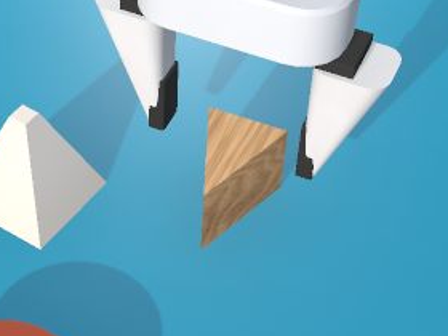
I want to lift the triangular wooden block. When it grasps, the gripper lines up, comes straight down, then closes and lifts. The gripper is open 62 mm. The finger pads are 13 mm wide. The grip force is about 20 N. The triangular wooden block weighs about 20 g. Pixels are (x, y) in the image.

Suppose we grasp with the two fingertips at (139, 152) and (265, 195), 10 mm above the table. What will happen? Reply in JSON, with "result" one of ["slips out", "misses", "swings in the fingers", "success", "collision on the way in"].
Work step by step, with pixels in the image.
Way in: clear.
The fingers overlap it by 26 mm from their tips.
Width at the pads: 30 mm
Once gripped, the pads press on it about 20° from head-on.
Weight: about 20 g
Center of mass: (231, 171), 0 mm horizontally from the middle of where it's gripped
The pads can hold that.
Answer: {"result": "success"}
